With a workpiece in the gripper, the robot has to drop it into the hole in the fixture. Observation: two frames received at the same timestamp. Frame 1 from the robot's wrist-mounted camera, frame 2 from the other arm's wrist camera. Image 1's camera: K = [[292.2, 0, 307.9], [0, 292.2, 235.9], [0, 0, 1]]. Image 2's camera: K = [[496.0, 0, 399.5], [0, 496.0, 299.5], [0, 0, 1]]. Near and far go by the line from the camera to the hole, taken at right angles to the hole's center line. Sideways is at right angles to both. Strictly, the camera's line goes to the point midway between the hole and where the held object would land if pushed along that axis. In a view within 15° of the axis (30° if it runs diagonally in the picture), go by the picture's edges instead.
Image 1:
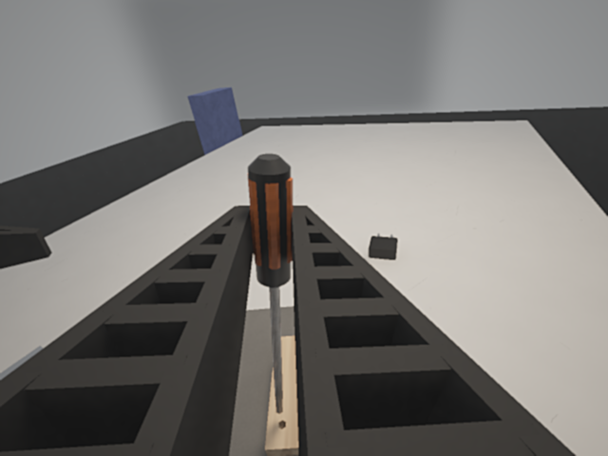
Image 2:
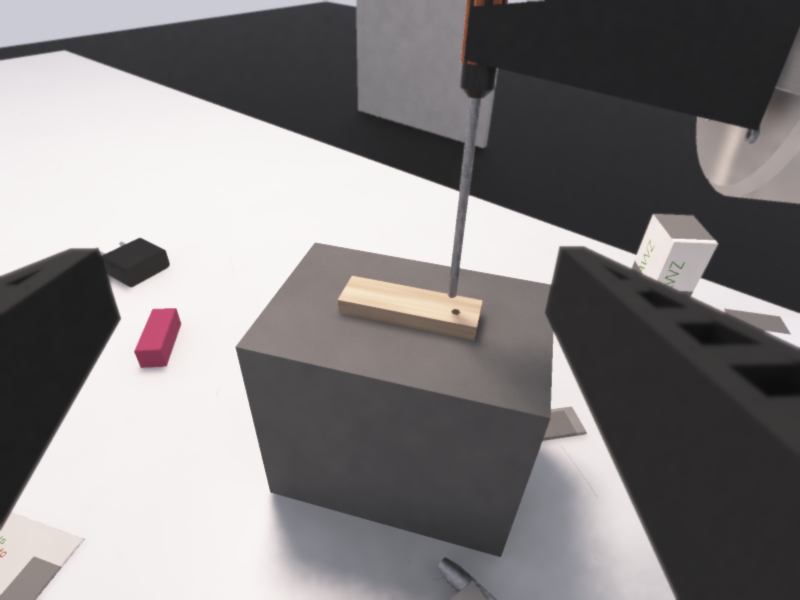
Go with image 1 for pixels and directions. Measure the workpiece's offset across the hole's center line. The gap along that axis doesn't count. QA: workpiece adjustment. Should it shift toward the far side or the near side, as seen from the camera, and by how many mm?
Near side, 2.4 mm

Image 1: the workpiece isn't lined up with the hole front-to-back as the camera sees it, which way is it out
back, away from the camera

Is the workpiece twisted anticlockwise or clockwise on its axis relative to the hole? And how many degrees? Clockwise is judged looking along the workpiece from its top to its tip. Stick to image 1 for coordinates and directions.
Can't tell exactly from this view: somewhere between 2.0° clockwise and 28.0° anticlockwise. I'd look again from closer, or from another side.

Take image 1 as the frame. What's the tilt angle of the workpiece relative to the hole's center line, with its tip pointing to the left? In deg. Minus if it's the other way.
7.7

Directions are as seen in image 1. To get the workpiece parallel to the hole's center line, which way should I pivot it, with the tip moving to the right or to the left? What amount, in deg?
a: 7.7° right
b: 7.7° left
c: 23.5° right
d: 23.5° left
a
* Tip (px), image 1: [279, 410]
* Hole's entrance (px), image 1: [282, 424]
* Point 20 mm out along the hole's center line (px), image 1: [274, 401]
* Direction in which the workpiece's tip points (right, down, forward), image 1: [-0.03, 0.85, 0.52]
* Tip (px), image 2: [451, 296]
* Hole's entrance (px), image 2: [455, 311]
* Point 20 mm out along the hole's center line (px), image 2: [461, 272]
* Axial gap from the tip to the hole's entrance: 7.7 mm
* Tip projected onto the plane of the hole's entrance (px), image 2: [449, 311]
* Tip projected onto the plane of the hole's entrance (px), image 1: [282, 418]

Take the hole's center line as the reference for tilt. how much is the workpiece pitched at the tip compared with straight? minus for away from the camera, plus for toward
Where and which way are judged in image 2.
+7.9°

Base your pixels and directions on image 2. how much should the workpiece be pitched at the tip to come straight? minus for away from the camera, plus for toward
-7.9°
